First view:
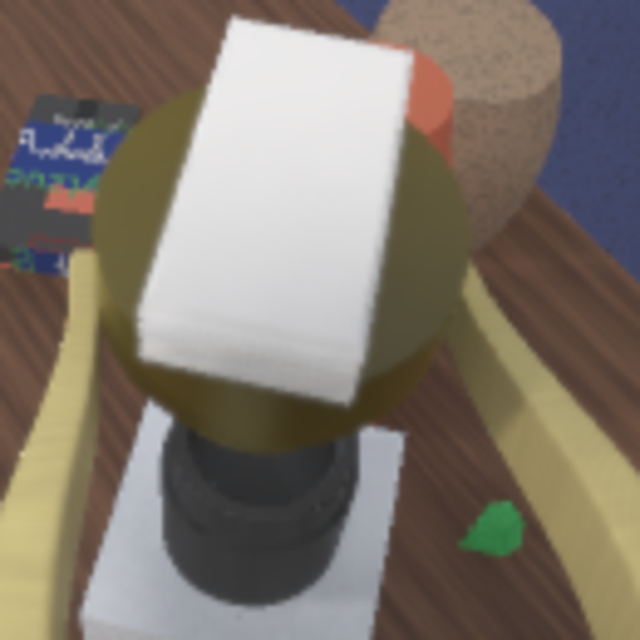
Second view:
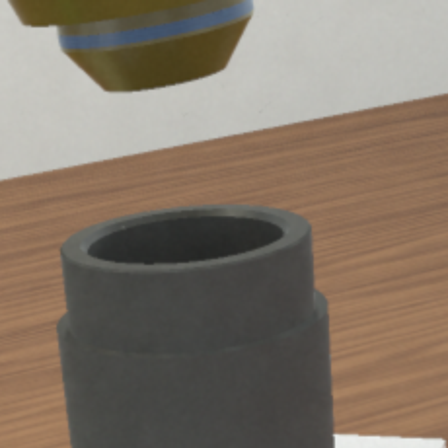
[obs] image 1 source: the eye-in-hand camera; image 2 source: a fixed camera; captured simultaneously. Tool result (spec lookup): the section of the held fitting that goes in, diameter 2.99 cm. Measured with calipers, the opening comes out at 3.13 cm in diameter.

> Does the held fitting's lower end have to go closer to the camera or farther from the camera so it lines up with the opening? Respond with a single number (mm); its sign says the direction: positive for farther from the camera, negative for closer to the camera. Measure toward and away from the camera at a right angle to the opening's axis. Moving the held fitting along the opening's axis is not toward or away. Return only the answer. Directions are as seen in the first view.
1.8
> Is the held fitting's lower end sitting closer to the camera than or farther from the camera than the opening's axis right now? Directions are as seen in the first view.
Closer
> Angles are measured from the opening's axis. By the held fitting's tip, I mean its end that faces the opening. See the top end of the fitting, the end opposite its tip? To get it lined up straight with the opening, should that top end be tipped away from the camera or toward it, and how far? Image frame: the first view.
Away from the camera, 5 degrees.
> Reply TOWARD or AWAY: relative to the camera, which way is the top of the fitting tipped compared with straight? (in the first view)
TOWARD
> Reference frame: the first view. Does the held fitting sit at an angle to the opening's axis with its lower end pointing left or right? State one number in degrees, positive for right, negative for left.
-1
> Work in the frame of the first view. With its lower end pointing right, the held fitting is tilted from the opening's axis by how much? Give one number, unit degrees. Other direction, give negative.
-1
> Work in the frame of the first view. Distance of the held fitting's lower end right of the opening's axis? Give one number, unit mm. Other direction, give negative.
-2.6
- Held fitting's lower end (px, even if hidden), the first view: (259, 381)
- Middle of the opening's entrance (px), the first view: (264, 434)
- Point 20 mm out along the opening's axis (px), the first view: (271, 385)
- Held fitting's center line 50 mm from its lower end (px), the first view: (281, 235)
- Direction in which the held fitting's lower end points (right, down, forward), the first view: [-0.01, 0.65, 0.76]
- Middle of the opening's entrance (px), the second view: (184, 235)
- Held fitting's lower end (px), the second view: (164, 77)
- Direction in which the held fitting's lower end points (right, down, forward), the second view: [0.18, 0.89, 0.41]
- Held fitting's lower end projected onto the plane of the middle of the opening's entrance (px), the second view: (178, 231)
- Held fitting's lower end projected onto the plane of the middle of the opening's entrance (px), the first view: (251, 440)
